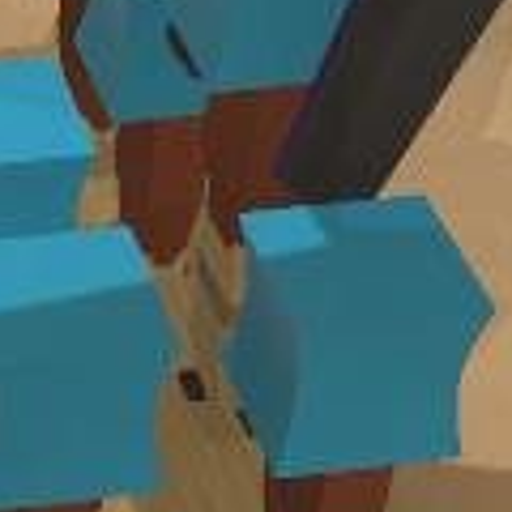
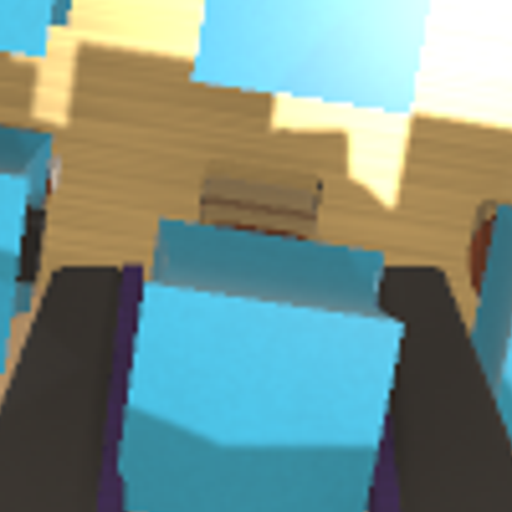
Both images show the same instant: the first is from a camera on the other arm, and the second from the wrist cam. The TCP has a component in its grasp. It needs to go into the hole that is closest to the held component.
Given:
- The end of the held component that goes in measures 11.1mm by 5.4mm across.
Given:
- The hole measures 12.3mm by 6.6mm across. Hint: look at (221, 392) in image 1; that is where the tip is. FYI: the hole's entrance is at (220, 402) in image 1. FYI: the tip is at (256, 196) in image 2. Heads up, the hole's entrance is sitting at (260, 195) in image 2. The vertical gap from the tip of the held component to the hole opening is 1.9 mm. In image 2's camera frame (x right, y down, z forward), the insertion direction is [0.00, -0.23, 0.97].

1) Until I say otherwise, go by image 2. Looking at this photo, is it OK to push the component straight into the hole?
Yes. It's lined up and straight, so guide it straight in.
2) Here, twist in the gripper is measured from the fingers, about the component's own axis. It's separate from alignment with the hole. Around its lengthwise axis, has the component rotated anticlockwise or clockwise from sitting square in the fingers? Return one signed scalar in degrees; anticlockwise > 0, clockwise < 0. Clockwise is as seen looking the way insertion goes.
-9
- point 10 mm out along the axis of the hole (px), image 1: (230, 327)
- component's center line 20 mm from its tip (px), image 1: (243, 236)
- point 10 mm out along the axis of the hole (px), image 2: (261, 221)
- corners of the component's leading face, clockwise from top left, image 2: (228, 177), (289, 187), (284, 215), (223, 206)
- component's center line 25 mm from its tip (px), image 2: (255, 269)
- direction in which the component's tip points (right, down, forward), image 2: [0.01, -0.23, 0.97]
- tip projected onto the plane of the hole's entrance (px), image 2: (256, 192)
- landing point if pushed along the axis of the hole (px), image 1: (219, 406)
